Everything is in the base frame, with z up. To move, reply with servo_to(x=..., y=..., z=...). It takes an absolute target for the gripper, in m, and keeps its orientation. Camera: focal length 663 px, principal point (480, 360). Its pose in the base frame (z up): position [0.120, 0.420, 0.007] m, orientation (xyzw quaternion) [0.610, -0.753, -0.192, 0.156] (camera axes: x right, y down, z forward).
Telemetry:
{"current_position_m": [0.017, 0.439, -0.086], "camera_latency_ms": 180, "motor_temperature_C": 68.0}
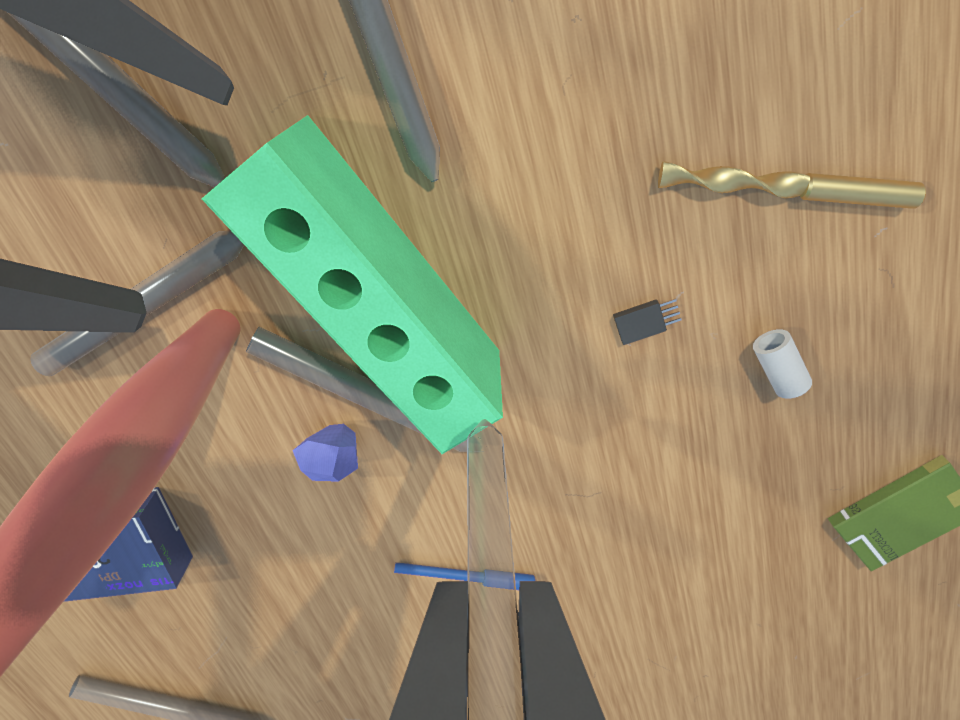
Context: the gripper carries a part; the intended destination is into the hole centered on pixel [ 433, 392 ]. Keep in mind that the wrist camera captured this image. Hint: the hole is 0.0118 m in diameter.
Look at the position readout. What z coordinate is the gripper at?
-0.086 m
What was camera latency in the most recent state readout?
180 ms
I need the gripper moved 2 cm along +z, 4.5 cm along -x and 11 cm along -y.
servo_to(x=-0.028, y=0.329, z=-0.066)
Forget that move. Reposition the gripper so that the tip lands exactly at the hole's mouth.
servo_to(x=0.026, y=0.452, z=-0.093)
